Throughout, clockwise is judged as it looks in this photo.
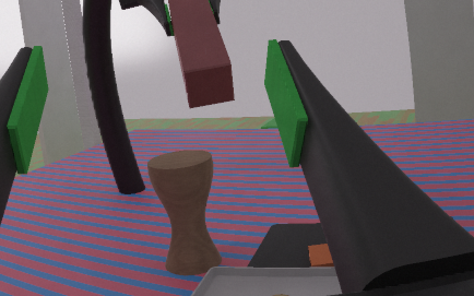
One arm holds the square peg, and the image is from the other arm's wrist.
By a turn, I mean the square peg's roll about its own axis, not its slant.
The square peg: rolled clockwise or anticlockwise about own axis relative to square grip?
Clockwise
